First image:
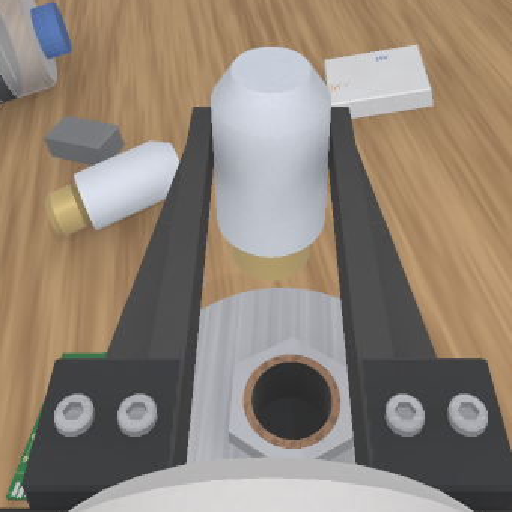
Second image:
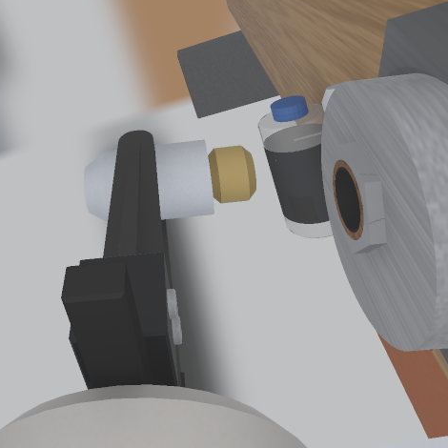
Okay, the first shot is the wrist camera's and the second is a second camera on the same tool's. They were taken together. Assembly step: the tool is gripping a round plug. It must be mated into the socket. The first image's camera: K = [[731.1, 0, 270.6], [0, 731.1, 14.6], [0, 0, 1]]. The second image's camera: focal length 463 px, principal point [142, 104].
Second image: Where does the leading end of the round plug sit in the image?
[252, 171]
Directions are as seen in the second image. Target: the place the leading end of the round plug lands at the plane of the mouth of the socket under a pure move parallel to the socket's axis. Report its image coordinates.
[320, 164]
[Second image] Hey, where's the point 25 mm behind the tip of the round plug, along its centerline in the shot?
[175, 180]
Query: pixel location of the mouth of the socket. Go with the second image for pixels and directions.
[347, 199]
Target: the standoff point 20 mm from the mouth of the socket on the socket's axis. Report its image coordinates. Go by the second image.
[273, 206]
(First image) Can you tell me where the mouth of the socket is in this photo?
[291, 399]
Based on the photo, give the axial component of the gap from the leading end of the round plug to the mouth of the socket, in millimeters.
21.6
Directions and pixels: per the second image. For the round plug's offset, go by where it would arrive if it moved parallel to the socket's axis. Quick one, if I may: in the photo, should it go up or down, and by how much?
Down, 10.8 mm
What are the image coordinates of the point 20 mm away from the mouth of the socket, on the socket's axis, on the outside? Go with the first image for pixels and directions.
[293, 343]
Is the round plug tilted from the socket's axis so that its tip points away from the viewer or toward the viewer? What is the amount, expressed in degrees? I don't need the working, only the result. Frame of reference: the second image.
0.0 deg
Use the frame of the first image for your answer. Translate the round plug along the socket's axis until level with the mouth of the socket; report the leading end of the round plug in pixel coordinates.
[271, 317]
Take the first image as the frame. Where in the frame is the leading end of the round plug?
[271, 257]
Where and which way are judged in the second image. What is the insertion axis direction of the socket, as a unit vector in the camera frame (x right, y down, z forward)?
[0.99, -0.12, -0.07]
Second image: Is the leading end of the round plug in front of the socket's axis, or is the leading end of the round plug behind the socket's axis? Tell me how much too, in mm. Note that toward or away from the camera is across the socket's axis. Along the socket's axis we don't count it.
18.6 mm behind
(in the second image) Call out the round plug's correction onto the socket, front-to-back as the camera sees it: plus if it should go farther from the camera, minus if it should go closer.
-18.6 mm
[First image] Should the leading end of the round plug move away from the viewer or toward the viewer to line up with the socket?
Toward
